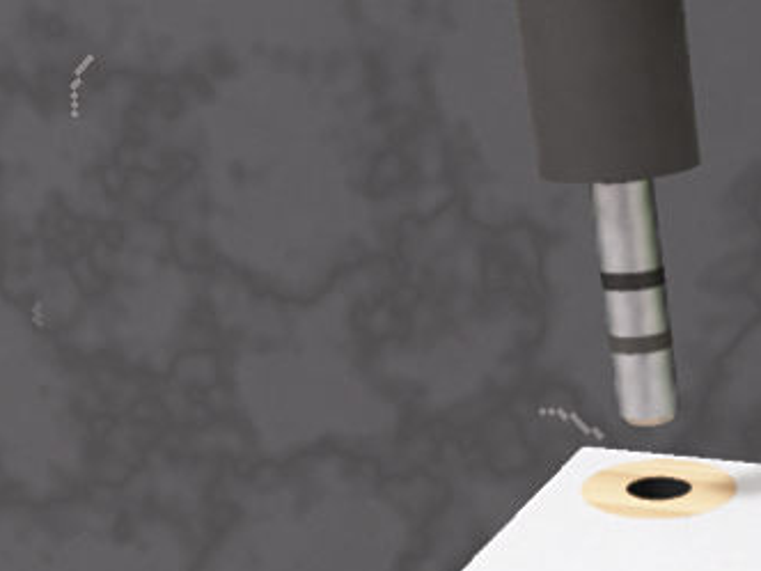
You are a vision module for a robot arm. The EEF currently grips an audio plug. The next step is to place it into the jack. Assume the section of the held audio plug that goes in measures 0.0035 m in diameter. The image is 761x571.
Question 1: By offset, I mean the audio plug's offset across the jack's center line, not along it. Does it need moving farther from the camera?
Yes.

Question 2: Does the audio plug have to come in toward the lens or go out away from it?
out

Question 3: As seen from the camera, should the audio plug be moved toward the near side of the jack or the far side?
far

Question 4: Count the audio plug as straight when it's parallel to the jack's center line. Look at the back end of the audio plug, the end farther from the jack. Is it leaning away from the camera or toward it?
Away

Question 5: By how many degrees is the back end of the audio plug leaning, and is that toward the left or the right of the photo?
4°, toward the left.

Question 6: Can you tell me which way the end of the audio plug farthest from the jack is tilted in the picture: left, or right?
Left
